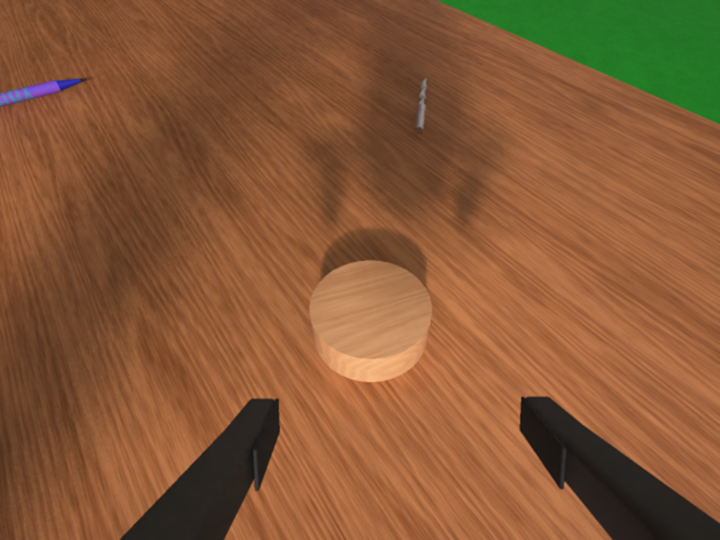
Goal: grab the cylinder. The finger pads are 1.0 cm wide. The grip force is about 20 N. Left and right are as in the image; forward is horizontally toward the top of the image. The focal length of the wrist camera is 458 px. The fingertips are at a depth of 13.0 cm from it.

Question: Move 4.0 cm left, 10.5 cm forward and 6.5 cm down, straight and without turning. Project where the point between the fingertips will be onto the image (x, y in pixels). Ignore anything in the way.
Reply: [308, 280]

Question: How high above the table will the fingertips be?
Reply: 1.0 cm

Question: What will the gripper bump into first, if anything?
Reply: The cylinder
